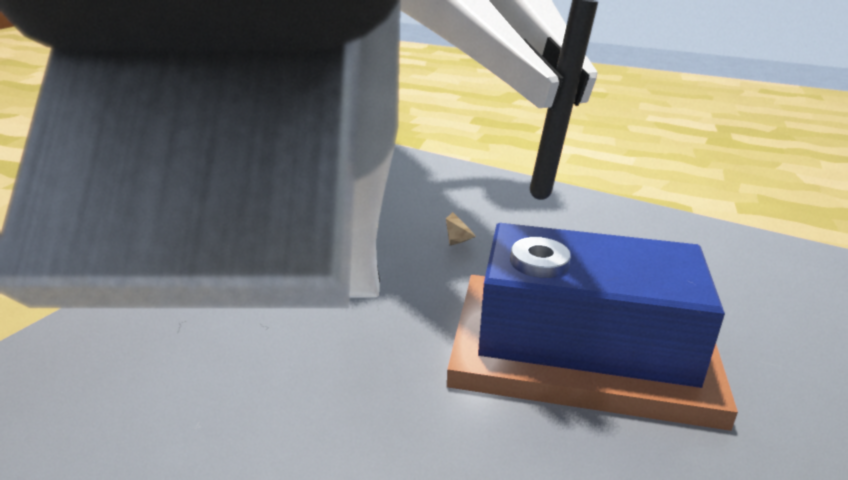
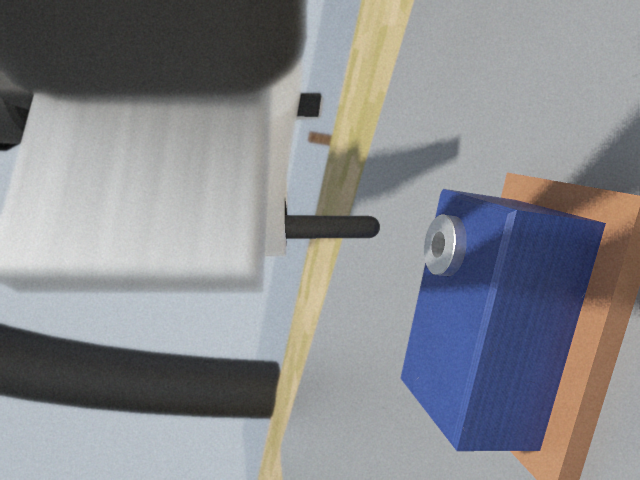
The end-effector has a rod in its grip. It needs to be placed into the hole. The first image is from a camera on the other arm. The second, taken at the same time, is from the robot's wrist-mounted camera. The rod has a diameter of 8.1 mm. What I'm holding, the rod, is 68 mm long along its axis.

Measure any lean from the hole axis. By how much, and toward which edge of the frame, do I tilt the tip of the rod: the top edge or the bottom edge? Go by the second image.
6° toward the bottom edge

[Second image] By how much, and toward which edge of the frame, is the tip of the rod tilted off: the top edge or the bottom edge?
6° toward the top edge

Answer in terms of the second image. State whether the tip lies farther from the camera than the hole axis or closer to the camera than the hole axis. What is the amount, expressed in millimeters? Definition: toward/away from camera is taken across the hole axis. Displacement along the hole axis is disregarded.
2.4 mm farther

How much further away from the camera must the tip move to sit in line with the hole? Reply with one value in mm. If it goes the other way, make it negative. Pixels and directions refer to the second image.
-2.4
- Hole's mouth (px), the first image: x=541, y=251
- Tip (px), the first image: x=538, y=198
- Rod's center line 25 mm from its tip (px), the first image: x=554, y=131
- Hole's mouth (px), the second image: x=438, y=244
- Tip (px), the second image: x=379, y=227
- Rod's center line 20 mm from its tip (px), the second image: x=326, y=227
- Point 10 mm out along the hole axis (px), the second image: x=413, y=241
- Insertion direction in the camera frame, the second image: [0.96, 0.11, 0.26]
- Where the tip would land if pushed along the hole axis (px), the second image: x=436, y=234
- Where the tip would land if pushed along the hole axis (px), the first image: x=531, y=254

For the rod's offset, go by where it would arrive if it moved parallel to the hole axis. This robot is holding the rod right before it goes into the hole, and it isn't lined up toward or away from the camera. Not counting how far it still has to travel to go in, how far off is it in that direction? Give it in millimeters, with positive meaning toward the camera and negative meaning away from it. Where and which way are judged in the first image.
+3.1 mm

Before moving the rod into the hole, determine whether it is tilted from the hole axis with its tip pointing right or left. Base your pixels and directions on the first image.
Left
